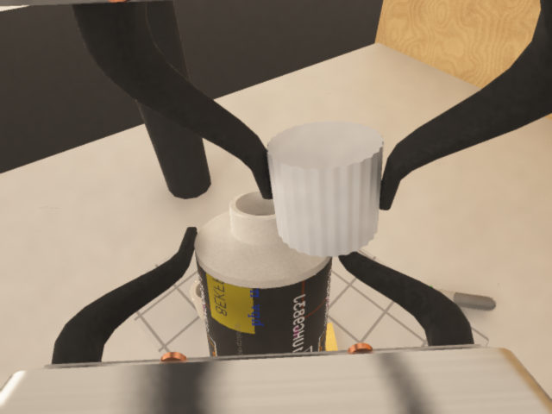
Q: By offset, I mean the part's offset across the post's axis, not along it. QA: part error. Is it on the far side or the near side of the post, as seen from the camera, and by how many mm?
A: Near side, 20.2 mm
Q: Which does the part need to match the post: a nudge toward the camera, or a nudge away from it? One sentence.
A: It needs a nudge away from the camera.
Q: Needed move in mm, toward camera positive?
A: -20.2 mm
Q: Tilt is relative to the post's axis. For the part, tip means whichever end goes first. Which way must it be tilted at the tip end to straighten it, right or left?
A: left
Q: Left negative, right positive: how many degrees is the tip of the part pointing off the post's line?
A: 5.6°
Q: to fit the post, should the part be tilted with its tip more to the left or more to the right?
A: left
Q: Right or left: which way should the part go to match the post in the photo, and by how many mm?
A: Left, 20.9 mm
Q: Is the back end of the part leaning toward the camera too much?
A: Yes
